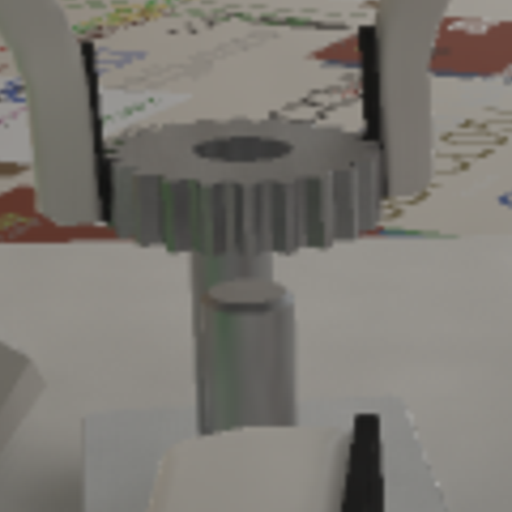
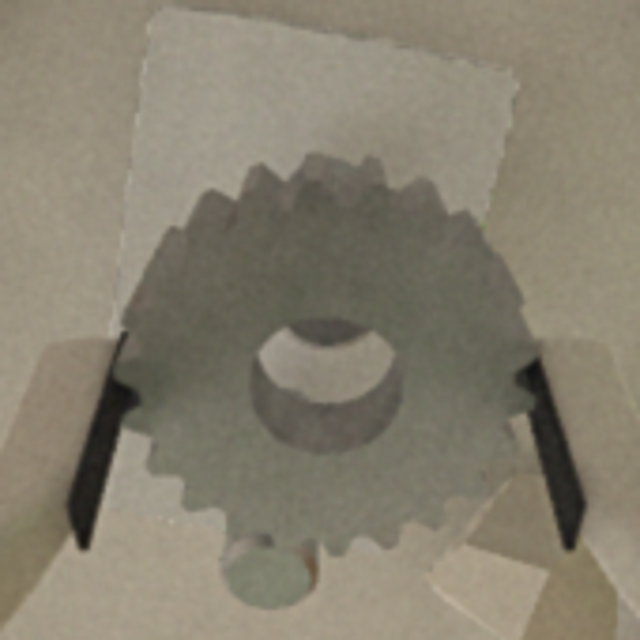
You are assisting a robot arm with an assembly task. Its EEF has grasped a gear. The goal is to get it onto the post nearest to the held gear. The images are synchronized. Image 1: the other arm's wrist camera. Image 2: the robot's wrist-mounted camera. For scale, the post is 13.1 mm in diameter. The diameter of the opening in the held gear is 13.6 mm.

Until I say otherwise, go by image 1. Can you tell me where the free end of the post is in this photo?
(247, 291)
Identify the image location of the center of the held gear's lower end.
(245, 217)
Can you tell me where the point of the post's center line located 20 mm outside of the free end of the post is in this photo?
(242, 151)
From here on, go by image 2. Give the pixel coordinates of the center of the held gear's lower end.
(326, 342)
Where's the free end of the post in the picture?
(327, 300)
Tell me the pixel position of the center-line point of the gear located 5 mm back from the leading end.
(326, 365)
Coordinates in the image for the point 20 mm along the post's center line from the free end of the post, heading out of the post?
(327, 387)
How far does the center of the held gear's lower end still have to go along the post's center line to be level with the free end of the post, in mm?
10.7 mm
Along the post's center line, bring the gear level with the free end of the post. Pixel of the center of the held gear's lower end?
(326, 300)
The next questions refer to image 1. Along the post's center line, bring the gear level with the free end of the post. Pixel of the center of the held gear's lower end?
(248, 291)
